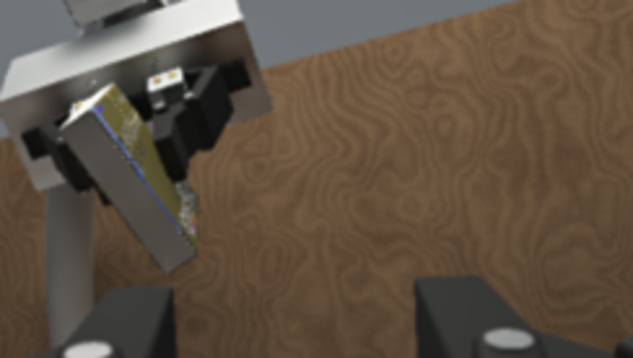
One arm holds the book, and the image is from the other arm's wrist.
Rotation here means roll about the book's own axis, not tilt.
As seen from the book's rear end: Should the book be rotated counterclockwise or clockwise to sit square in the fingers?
Counterclockwise
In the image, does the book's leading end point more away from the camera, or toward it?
Toward
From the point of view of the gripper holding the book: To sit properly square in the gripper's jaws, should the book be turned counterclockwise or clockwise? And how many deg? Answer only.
Counterclockwise, 17°
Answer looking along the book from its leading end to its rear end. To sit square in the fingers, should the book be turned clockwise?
Yes
